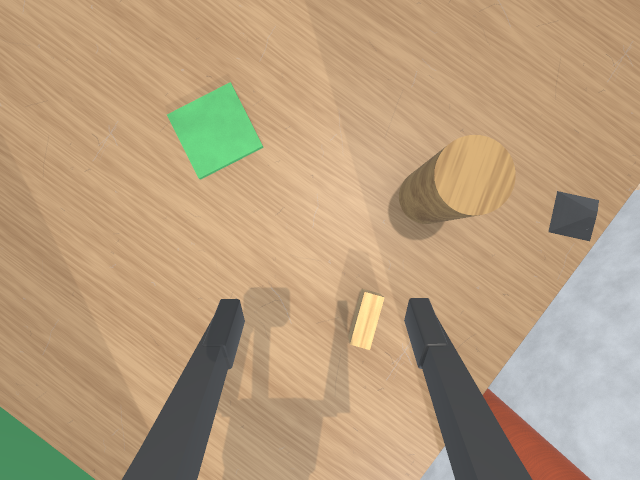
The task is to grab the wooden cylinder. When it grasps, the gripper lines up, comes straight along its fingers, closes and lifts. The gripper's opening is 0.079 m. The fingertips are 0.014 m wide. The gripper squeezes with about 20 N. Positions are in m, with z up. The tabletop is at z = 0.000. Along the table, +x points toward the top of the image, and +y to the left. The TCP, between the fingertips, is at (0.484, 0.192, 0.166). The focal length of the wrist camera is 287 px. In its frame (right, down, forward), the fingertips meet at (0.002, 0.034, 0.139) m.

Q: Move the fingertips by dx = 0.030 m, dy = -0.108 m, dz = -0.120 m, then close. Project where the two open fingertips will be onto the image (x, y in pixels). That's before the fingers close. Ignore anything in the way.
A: (399, 245) and (488, 244)

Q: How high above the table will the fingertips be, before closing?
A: 0.046 m

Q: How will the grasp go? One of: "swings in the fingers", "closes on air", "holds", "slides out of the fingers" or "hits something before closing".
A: closes on air

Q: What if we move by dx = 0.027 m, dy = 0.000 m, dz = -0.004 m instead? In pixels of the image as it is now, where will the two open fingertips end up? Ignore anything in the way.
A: (245, 253) and (403, 252)

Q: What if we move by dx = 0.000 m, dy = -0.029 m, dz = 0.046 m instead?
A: (292, 344) and (538, 343)

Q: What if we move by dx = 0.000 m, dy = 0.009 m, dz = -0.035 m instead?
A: (244, 296) and (374, 296)

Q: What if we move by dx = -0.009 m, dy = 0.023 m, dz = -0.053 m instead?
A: (231, 304) and (349, 304)
